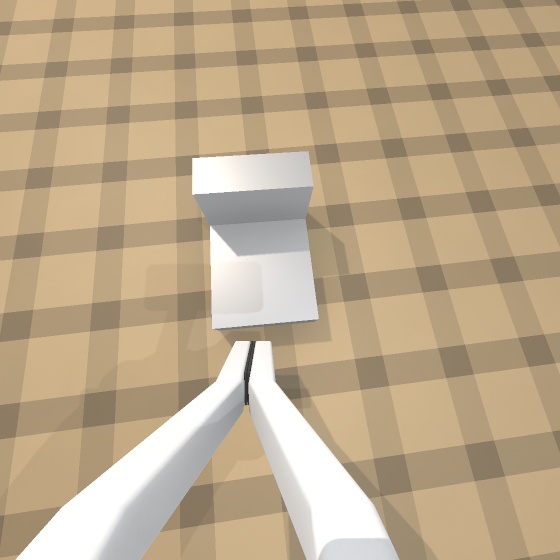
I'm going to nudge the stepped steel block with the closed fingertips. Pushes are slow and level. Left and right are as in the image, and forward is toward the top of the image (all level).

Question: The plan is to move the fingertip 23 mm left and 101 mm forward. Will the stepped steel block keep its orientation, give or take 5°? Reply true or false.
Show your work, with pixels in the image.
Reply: The push goes from (253, 354) to (219, 172).
In the image, it goes mostly up.
The center of mass is at (259, 239). Projected to the push's height, it's at (258, 233).
The push's line passes left of the center of mass.
Pushing up, left of the center of mass, turns it clockwise.
Answer: false
